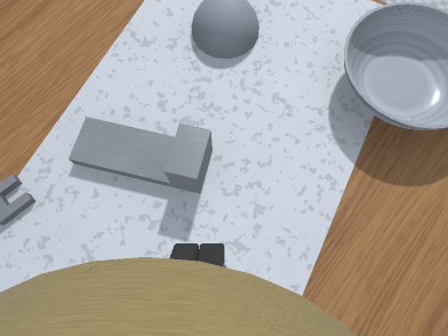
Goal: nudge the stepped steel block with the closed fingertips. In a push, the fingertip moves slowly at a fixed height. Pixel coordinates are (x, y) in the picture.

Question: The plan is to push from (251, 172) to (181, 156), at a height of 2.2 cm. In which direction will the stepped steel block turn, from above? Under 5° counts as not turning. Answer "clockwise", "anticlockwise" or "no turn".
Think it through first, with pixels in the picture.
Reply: In the picture, it goes mostly left.
The center of mass is at (158, 155). Projected to the push's height, it's at (156, 151).
The push's line passes through the center of mass.
Pushing left, through the center of mass, slides it with almost no turn.
Answer: no turn
